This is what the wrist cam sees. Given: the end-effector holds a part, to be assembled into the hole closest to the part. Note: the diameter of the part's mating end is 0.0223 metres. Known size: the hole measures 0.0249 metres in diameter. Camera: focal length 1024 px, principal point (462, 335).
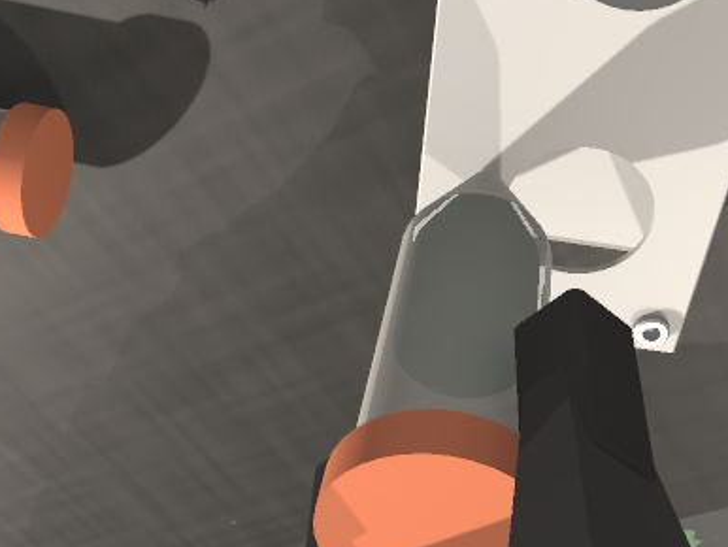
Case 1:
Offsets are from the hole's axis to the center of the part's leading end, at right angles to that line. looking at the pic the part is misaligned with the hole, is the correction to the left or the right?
to the right
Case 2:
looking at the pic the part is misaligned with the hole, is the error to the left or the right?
to the left
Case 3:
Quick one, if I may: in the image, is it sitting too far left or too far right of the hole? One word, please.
left
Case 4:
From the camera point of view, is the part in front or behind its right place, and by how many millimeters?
In front, 5.0 mm
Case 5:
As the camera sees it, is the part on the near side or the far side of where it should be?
the near side
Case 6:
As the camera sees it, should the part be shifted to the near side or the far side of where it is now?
the far side
